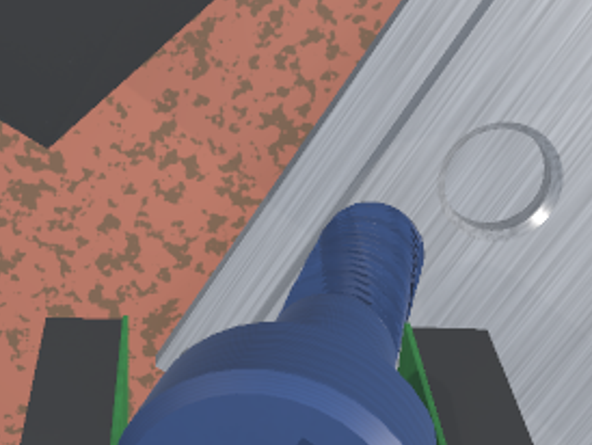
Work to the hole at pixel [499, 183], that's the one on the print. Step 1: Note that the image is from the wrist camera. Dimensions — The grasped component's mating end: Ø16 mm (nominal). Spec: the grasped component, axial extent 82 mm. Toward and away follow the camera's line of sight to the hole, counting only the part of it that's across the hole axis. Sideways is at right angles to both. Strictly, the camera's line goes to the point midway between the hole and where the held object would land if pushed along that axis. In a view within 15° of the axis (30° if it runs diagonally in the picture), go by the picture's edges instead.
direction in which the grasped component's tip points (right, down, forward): [0.26, -0.32, 0.91]
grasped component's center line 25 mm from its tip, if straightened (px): (397, 314)
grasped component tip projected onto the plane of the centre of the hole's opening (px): (360, 220)
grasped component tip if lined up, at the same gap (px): (521, 209)
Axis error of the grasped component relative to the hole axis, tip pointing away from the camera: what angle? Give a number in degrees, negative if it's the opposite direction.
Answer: 9
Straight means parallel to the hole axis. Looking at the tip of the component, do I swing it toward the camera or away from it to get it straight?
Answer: Toward
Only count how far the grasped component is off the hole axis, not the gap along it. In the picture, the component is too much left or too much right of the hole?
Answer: Too much left
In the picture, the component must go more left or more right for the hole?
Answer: More right
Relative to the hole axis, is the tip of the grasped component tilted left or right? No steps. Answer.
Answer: right
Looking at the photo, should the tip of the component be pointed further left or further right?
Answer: It should be pointed further left.
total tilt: 15°
